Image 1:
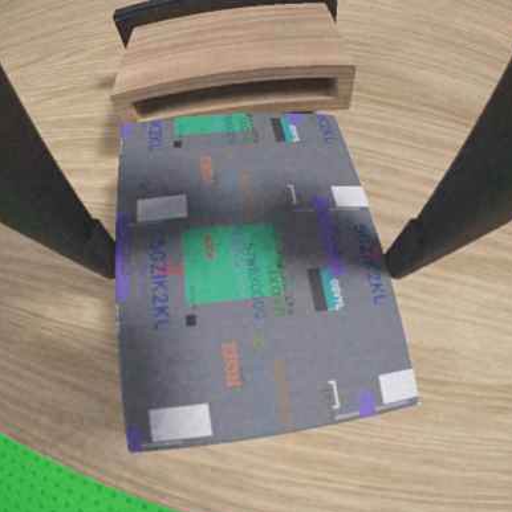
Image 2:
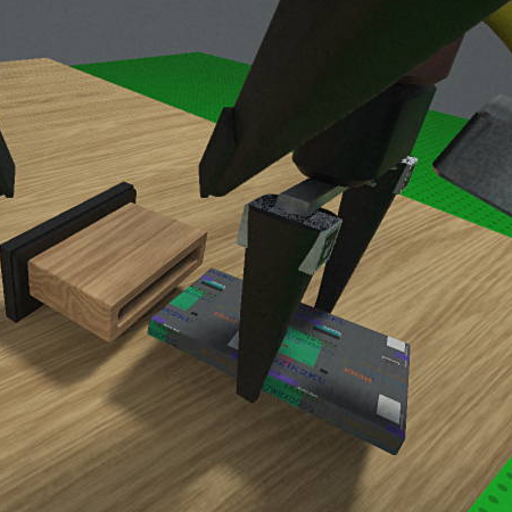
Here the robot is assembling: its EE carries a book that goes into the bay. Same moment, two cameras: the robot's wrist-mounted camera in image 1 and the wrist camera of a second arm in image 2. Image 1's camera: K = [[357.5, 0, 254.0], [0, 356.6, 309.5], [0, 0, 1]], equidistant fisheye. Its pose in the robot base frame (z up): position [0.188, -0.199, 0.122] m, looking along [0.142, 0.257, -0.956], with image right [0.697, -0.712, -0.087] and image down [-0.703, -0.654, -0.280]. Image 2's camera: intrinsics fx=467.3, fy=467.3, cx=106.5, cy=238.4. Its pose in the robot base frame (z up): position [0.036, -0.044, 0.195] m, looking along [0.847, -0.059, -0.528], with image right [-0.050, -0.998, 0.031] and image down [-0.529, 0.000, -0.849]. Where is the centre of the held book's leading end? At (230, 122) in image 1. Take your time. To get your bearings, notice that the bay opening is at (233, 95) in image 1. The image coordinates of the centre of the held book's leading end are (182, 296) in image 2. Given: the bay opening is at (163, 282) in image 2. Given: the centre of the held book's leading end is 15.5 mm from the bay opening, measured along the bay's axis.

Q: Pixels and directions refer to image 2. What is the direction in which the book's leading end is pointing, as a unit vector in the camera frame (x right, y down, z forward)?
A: [-0.83, -0.33, 0.46]

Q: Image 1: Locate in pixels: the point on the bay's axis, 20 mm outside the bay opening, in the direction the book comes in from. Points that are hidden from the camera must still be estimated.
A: (234, 125)

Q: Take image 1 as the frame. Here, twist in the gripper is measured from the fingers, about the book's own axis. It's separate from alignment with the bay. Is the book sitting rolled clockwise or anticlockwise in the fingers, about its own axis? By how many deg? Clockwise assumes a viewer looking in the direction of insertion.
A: 6.2° clockwise

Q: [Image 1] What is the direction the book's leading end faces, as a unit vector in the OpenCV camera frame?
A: [-0.15, -0.95, 0.28]

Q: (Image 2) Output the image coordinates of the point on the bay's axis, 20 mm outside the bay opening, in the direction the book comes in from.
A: (191, 295)

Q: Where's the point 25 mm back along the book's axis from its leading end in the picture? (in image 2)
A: (221, 313)

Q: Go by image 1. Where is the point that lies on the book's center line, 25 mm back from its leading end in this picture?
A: (238, 166)

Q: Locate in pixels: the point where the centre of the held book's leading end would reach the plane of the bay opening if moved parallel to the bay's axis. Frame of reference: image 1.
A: (230, 99)

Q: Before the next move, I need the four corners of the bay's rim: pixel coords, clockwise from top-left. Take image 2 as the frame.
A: (119, 311), (200, 245), (198, 259), (118, 326)

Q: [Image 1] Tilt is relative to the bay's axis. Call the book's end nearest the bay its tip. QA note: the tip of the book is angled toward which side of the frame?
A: Left

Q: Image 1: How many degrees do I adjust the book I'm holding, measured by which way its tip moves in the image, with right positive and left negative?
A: 5.0°

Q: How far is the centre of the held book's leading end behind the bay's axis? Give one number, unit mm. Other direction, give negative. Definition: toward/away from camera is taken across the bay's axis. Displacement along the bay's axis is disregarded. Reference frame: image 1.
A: 2

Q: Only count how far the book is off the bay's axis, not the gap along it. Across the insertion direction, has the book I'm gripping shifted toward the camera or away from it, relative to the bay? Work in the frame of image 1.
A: It has shifted away from the camera.

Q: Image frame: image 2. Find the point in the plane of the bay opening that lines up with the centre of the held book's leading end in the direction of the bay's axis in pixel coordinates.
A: (161, 286)

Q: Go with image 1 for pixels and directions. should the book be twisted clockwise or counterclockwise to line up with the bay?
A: counterclockwise

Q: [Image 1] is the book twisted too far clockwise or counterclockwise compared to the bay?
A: clockwise
